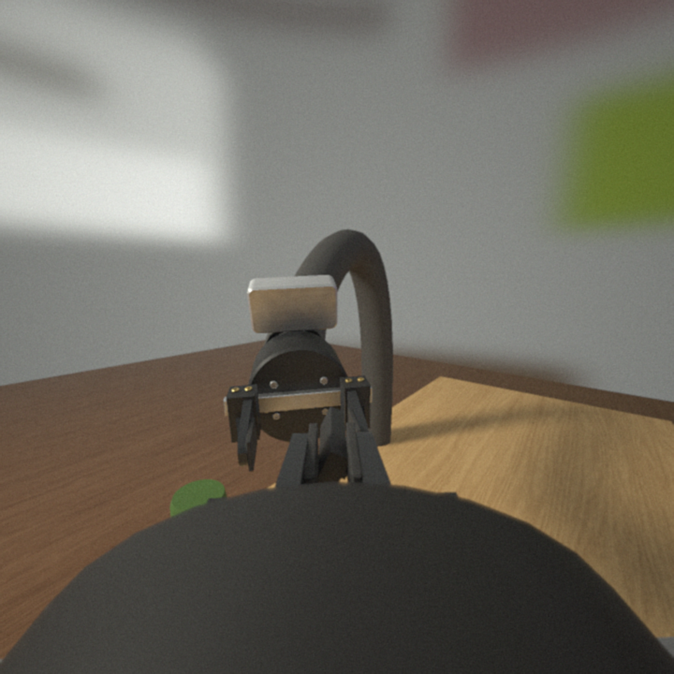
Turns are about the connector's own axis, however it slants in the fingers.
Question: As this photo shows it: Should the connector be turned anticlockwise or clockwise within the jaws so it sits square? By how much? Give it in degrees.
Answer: Anticlockwise, 26 degrees
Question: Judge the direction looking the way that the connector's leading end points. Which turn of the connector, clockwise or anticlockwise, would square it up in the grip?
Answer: Anticlockwise
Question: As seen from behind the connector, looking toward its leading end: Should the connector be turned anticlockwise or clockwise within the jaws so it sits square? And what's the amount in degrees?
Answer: Anticlockwise, 26 degrees
